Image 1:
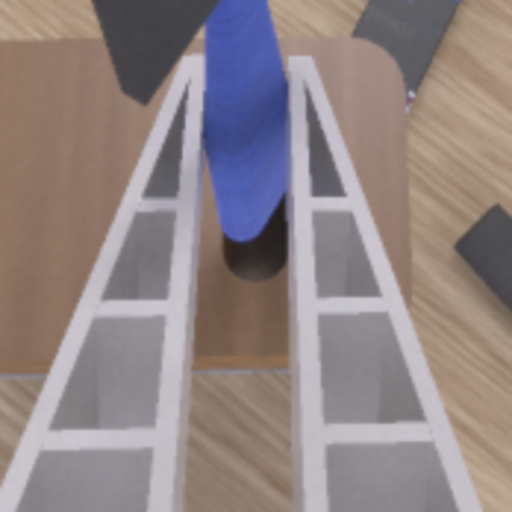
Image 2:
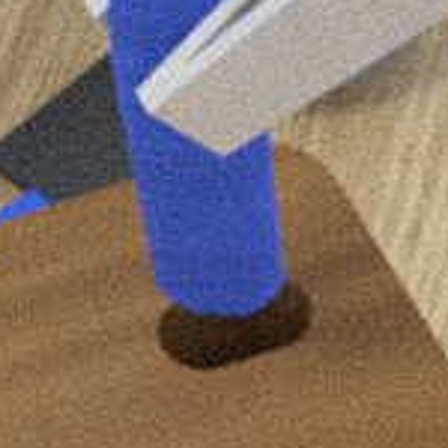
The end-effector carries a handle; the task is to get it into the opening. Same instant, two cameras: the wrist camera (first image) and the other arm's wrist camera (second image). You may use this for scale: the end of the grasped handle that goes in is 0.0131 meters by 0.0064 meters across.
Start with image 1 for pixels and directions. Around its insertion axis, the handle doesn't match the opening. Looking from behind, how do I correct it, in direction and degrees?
Counter-clockwise by 31.6°
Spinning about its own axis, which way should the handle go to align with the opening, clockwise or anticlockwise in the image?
It should go anticlockwise.
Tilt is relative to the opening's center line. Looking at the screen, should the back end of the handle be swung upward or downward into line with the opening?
downward
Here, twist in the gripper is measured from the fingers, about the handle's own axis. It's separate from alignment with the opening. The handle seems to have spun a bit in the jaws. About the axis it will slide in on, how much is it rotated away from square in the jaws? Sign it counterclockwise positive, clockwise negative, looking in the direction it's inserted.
-31.8°
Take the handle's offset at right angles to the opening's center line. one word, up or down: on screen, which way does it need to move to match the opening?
down
